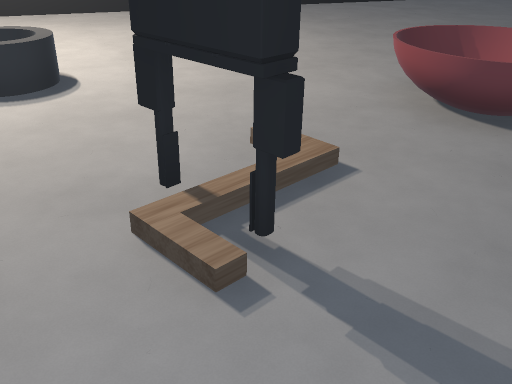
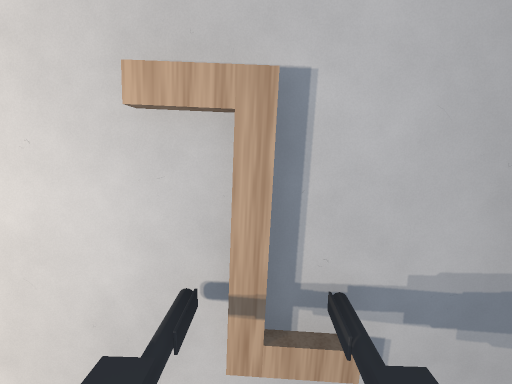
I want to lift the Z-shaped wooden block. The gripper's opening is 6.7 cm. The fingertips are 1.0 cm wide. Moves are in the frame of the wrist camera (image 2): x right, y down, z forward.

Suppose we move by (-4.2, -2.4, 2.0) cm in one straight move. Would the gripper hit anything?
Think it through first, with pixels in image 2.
Path of the gripper's tip: (262, 299) to (191, 243)
Height above the table: 0.8 cm to -1.5 cm
After 1.8 cm, a finger hits the table at (299, 288).
Answer: Yes.

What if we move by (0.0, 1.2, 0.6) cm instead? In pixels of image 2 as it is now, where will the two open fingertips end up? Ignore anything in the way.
(200, 315) and (324, 318)

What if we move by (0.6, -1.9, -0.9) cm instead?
(206, 266) and (345, 269)
